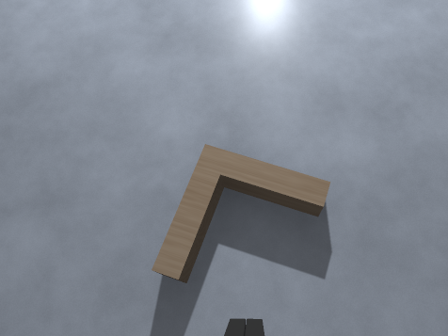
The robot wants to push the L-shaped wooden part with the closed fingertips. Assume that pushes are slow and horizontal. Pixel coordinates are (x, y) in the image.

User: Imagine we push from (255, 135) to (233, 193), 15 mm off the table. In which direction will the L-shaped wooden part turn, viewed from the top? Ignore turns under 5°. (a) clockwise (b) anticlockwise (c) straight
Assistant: c
